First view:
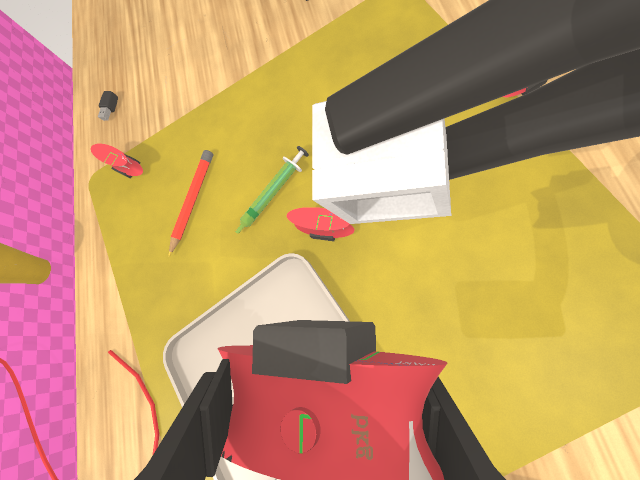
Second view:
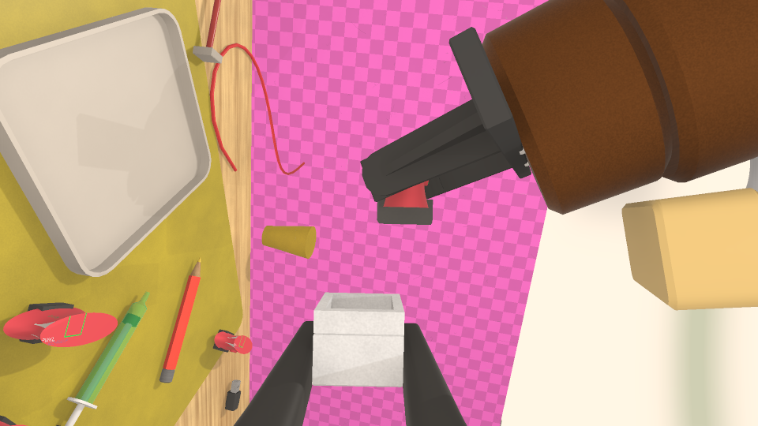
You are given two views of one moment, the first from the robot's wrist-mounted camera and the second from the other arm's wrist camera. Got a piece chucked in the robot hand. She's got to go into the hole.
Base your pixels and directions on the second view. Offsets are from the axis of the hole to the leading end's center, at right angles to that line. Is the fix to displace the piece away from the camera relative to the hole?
No
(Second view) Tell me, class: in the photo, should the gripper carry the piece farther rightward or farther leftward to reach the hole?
It should carry it farther leftward.
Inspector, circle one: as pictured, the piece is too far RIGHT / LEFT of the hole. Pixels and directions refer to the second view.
Right
